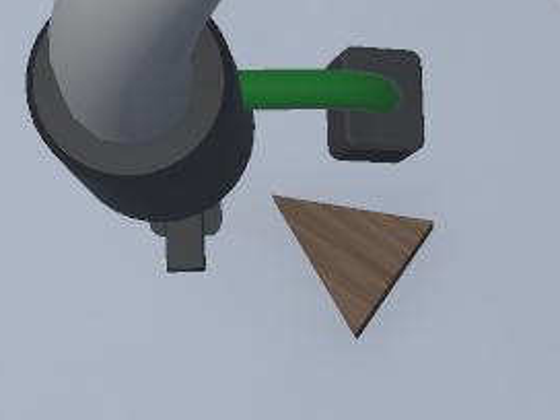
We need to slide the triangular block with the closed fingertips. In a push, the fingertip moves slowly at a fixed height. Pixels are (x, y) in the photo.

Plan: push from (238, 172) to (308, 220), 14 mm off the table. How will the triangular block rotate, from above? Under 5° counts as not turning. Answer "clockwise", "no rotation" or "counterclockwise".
no rotation
